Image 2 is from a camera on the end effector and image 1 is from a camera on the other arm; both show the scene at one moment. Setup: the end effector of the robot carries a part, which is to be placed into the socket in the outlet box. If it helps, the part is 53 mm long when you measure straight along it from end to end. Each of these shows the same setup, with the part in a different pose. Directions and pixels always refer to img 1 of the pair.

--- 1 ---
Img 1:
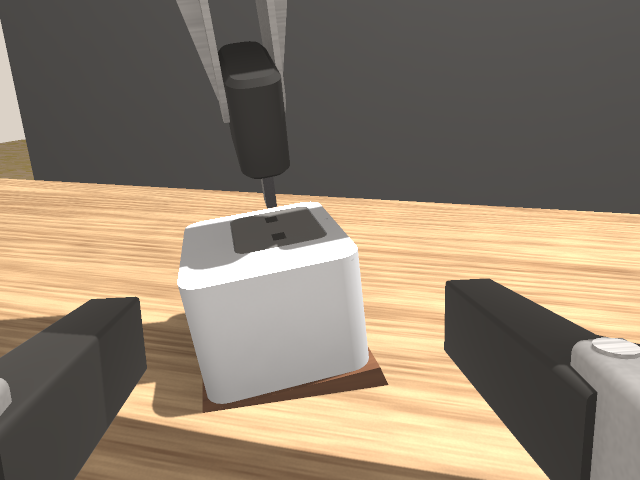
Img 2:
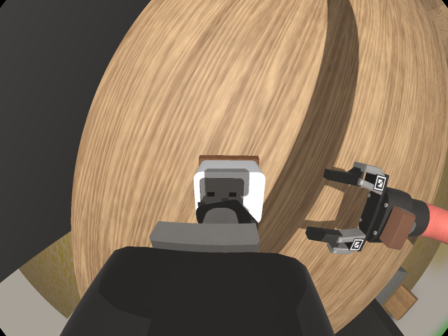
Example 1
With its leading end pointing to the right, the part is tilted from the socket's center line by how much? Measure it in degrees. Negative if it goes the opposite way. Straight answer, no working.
-1

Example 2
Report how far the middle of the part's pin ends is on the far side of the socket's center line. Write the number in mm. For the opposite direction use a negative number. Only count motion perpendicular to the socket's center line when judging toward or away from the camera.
8

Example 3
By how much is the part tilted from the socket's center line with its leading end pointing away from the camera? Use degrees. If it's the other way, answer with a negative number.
20

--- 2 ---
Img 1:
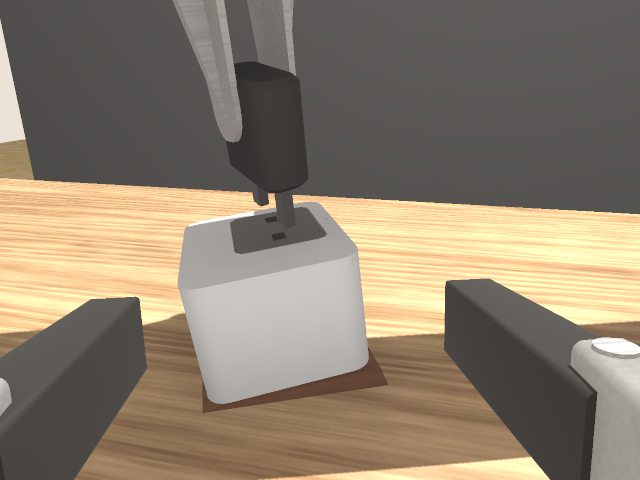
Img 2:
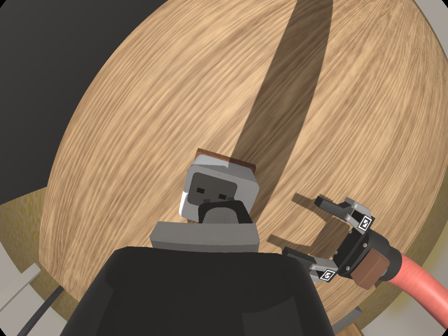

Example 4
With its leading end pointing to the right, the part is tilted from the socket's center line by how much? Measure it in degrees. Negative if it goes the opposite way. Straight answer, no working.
-1

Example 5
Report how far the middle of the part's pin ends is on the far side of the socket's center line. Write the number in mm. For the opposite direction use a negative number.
-7

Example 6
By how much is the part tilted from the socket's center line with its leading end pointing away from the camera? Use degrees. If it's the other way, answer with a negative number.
10

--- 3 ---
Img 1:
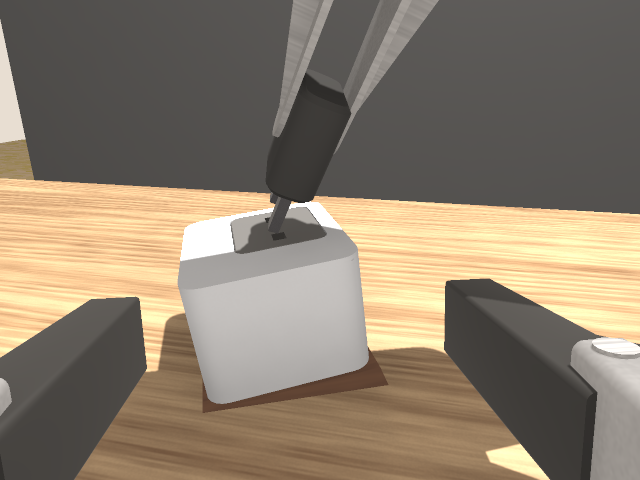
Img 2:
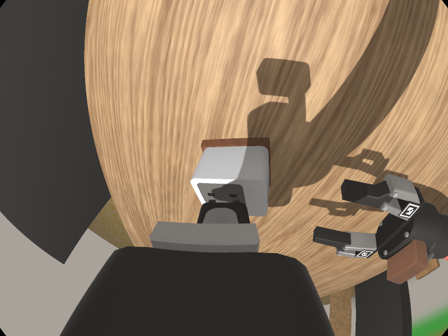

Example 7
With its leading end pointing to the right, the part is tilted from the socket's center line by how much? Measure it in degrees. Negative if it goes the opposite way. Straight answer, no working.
-27

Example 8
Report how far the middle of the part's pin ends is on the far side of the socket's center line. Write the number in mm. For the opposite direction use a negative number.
-4

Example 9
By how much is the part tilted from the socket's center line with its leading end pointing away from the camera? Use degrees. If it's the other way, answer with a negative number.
15

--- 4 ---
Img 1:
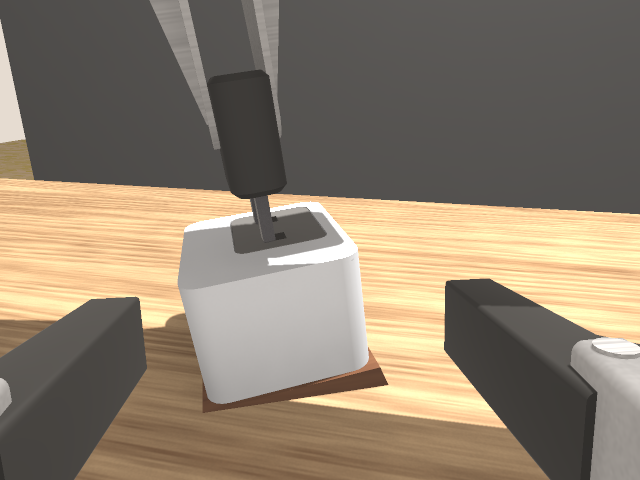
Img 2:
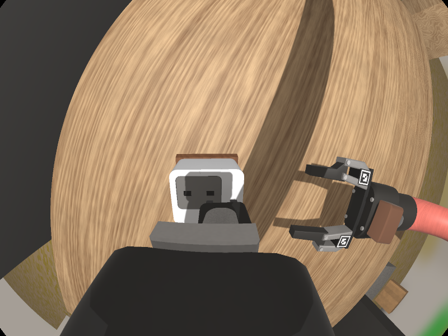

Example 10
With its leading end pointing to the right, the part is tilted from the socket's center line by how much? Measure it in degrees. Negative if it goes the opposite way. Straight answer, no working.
1

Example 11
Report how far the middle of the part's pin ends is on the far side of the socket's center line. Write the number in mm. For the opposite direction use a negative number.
-22

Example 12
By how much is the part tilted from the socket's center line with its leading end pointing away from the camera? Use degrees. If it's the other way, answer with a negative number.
-1
